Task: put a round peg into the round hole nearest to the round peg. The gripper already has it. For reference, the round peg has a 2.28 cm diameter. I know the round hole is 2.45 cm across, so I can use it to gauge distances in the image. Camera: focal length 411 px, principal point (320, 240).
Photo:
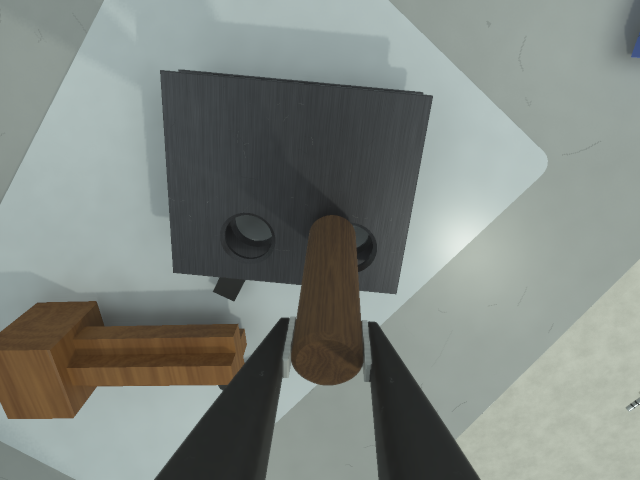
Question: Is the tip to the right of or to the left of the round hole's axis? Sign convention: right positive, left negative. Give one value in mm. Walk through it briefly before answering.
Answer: Tip at (332, 234), round hole at (349, 248)
Gap along the axis ≈ 3.0 mm
Pushed straight in, it lands at (332, 232)
Its miss has a component of 16.4 px left
Scale that way ≈ 1.99 px/mm
Offset = 16.4 / 1.99 = 8.2 mm
Answer: -8.2

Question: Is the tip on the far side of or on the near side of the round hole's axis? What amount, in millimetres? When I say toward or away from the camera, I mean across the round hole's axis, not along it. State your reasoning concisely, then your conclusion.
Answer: Tip at (332, 234), round hole at (349, 248)
Gap along the axis ≈ 3.0 mm
Pushed straight in, it lands at (332, 232)
Its miss has a component of 16.7 px to the near side
Scale that way ≈ 1.82 px/mm
Offset = 16.7 / 1.82 = 9.2 mm
Answer: Near side, 9.2 mm

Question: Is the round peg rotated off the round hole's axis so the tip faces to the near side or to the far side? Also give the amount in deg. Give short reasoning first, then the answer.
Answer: Tip at (332, 234)
50 mm back along its center line: (329, 294)
If it were straight, that would be at (330, 284)
The difference has a component of 10.0 px to the far side
At about 2.27 px/mm, that's 10.0 / 2.27 = 4.4 mm
Its back end leans asin(4.4 / 50) = 5° that way, so its tip points to the near side
Answer: Near side, 5 degrees
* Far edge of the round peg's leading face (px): (332, 251)
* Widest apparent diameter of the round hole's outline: 48 px
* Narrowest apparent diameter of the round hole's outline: 44 px
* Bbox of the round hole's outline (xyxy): [324, 226, 373, 270]
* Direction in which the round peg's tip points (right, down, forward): [0.05, -0.47, 0.88]
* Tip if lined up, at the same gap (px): (349, 251)
